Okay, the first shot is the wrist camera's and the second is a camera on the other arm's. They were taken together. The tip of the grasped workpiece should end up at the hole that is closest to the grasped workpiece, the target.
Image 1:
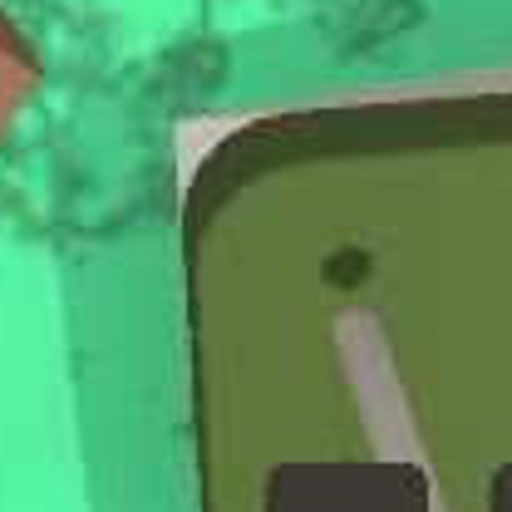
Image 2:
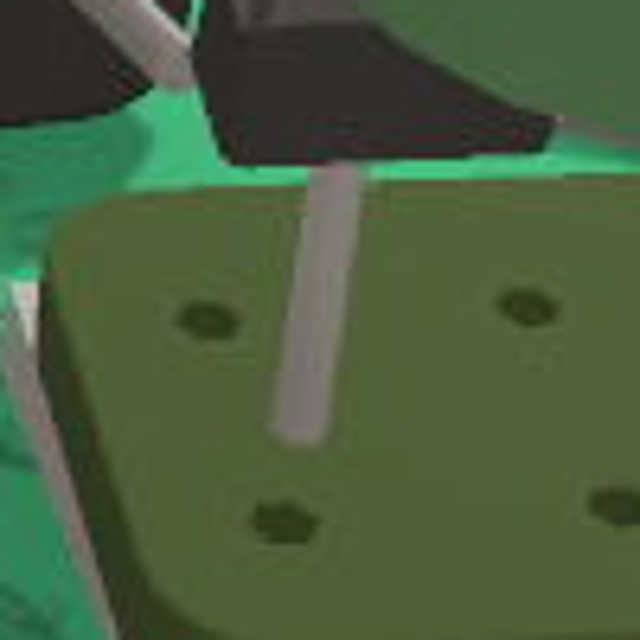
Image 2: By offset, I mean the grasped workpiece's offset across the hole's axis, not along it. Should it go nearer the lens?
No
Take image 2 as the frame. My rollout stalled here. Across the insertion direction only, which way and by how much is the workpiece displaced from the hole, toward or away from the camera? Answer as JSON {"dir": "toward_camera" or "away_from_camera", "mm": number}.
{"dir": "toward_camera", "mm": 1}
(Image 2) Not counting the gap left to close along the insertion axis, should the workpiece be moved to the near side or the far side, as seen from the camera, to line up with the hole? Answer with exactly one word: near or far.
far
